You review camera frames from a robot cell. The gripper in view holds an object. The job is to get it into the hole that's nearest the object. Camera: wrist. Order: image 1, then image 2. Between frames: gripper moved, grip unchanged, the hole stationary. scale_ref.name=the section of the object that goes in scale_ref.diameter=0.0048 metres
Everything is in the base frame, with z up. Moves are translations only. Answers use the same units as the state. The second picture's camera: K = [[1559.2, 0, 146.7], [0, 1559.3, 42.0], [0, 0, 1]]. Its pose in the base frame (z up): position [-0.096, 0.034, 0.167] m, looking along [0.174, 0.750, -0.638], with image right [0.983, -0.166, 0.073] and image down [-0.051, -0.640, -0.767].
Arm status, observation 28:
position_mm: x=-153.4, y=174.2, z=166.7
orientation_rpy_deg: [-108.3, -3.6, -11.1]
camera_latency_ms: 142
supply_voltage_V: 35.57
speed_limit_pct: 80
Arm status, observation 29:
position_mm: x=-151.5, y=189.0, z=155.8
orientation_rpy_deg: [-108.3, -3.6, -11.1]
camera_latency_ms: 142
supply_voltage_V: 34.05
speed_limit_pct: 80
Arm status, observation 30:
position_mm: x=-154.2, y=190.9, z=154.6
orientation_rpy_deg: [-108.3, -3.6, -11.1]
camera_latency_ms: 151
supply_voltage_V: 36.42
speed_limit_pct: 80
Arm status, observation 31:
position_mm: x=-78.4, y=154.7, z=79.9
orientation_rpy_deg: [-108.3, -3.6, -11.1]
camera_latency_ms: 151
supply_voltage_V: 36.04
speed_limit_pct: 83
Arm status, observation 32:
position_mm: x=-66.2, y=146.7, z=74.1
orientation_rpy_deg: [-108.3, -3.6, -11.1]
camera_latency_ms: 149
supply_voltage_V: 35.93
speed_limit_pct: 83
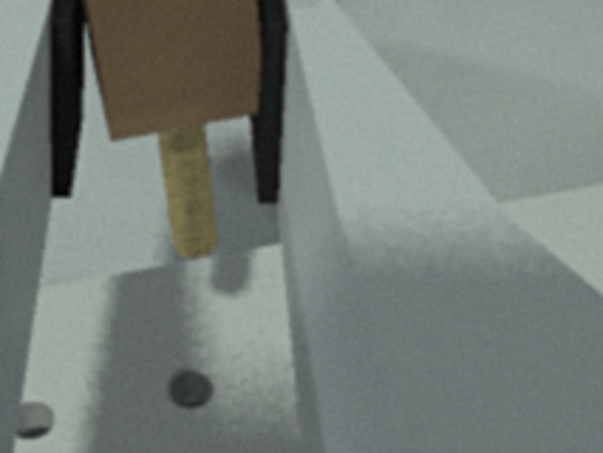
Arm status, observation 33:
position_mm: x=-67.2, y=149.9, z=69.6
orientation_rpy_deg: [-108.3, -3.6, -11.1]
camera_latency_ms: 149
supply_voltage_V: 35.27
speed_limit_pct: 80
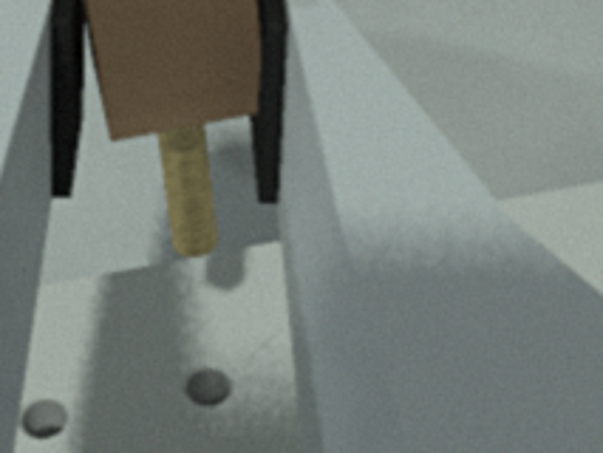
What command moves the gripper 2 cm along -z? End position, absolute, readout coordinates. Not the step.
x=-67.2, y=149.9, z=49.6
